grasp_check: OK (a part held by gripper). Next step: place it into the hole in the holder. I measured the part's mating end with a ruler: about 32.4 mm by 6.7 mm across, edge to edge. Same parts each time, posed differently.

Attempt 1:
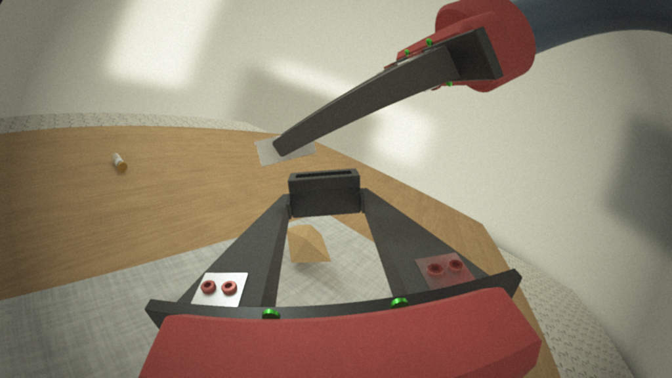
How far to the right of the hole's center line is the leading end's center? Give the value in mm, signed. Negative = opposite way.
-19.4
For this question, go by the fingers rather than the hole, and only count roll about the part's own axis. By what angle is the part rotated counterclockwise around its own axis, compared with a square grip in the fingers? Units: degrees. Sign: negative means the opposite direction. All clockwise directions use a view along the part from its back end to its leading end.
19
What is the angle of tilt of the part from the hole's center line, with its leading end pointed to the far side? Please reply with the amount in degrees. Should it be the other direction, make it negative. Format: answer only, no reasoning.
-7
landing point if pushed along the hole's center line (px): (290, 176)

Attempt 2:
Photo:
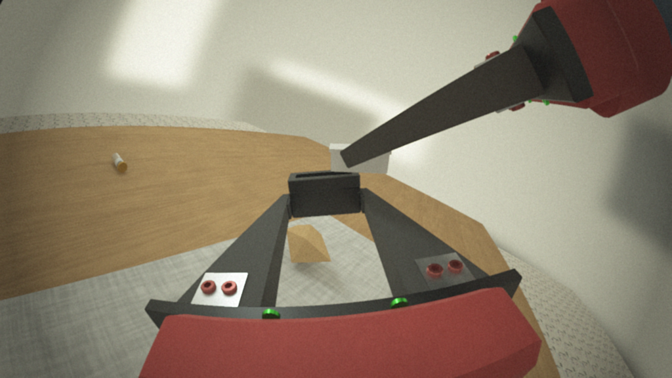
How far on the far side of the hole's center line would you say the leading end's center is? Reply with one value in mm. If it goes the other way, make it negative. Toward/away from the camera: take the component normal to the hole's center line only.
-1.7
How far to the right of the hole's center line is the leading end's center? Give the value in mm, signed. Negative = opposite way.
20.9
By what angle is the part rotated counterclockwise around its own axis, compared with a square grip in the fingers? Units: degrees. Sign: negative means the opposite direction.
30
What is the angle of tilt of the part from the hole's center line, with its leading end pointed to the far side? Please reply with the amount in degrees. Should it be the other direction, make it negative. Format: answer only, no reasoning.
14
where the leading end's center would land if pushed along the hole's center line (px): (359, 173)

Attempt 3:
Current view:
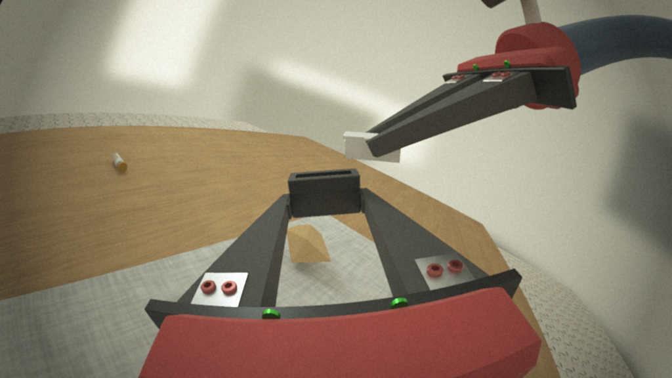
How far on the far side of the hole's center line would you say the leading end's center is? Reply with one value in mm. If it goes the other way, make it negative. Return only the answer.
4.0
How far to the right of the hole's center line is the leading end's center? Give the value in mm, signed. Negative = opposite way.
29.4
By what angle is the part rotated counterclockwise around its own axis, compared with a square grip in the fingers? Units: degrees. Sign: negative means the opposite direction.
-19
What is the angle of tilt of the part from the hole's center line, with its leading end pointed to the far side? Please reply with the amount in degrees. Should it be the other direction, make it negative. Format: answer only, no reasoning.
13
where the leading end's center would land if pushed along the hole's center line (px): (372, 170)

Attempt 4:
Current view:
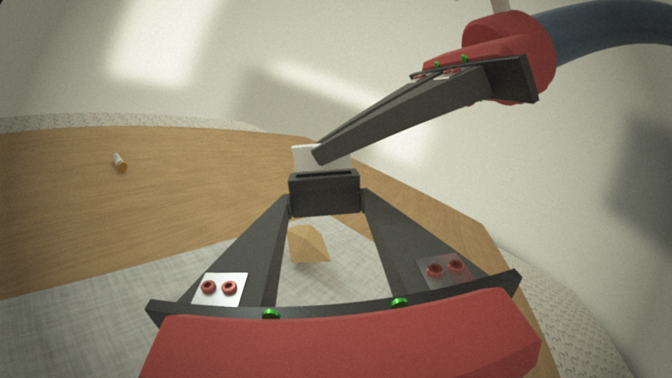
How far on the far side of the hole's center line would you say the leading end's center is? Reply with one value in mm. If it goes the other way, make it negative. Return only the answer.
0.0
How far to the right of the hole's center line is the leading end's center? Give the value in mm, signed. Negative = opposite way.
0.0
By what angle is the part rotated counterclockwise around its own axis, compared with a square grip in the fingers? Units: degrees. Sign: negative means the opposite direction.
0
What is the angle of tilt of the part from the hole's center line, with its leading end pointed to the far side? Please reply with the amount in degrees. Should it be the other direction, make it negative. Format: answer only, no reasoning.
0
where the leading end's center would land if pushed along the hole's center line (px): (323, 174)
